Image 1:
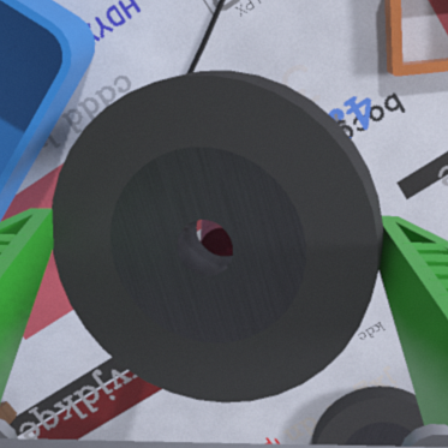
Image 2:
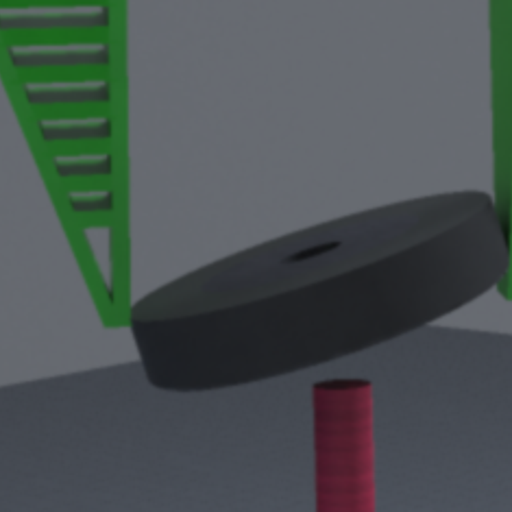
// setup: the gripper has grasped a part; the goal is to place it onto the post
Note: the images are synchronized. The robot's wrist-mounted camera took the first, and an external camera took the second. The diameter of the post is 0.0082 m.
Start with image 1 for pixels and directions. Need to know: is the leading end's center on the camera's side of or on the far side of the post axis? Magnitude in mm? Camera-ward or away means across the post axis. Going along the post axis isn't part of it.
5.9 mm to the camera's side
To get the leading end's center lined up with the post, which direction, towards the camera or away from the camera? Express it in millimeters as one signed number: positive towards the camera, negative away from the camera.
-5.9
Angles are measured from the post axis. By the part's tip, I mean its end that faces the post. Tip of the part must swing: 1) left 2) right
1
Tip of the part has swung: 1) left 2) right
2
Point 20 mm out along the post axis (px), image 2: [338, 241]
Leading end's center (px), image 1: [222, 230]
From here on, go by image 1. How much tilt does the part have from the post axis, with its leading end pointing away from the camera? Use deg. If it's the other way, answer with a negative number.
1
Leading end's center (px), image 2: [332, 321]
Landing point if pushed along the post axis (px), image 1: [222, 217]
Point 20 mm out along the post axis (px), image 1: [223, 288]
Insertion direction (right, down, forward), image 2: [0.02, 1.00, 0.01]
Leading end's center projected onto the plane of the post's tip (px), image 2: [333, 377]
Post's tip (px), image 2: [342, 384]
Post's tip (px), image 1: [222, 248]
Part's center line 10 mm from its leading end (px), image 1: [205, 247]
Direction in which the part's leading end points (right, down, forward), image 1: [0.28, -0.27, 0.92]
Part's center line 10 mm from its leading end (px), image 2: [311, 255]
